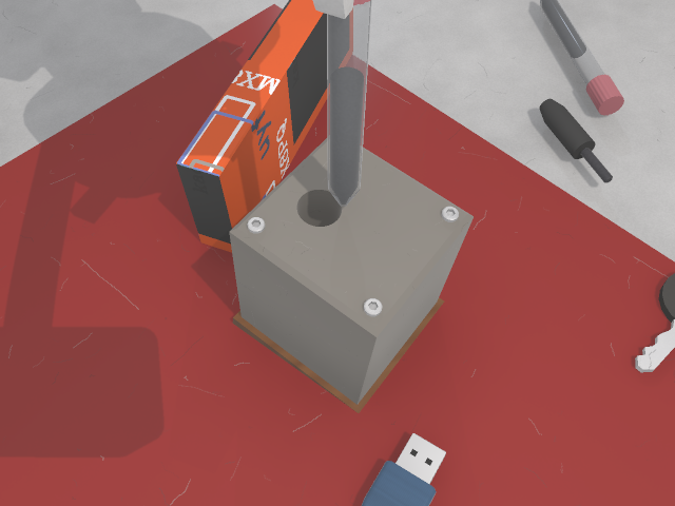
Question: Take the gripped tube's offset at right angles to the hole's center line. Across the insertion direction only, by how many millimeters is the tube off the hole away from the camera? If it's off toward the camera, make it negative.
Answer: +1 mm
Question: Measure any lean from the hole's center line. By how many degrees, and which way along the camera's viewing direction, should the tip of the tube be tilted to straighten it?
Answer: 3° away from the camera
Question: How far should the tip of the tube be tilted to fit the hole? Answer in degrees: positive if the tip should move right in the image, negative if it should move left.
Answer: -3°
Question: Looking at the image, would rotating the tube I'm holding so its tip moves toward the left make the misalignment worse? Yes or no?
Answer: No
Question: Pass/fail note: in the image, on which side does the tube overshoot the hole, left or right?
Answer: Right
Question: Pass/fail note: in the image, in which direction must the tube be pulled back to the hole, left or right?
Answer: Left
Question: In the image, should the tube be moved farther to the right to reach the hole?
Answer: No
